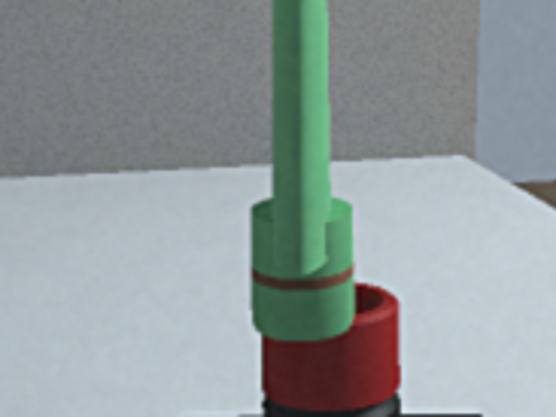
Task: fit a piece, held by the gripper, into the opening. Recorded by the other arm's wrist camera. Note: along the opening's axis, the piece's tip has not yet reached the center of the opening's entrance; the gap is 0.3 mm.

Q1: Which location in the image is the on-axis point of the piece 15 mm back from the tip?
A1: (301, 136)
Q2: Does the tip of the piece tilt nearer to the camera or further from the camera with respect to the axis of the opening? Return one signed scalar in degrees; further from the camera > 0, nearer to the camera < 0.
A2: 3
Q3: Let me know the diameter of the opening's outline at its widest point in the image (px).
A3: 99
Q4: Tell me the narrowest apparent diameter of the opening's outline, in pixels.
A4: 30
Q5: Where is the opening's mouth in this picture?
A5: (329, 300)
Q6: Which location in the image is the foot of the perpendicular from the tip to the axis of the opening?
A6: (329, 296)
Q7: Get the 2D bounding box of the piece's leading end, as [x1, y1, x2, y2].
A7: [251, 305, 352, 342]
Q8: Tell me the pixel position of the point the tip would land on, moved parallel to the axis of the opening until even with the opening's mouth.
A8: (302, 327)
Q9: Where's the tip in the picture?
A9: (302, 323)
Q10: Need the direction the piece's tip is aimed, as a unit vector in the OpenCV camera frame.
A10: [0.00, 0.99, 0.17]
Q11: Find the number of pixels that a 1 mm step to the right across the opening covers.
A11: 12.1
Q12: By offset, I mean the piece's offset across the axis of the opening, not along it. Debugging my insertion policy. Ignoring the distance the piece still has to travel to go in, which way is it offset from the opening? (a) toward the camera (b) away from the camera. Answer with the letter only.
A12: a
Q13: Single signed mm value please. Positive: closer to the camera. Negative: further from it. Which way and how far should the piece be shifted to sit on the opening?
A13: -6.7
